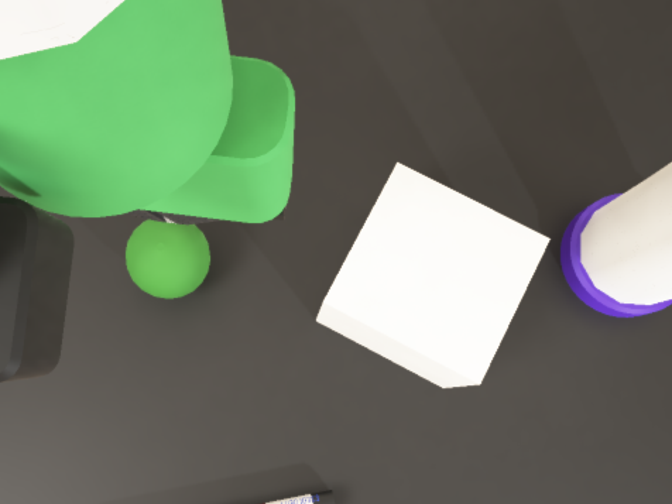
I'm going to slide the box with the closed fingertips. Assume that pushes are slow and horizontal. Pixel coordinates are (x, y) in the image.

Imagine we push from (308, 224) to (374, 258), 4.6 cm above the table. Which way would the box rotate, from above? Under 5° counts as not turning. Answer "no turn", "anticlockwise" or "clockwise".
no turn
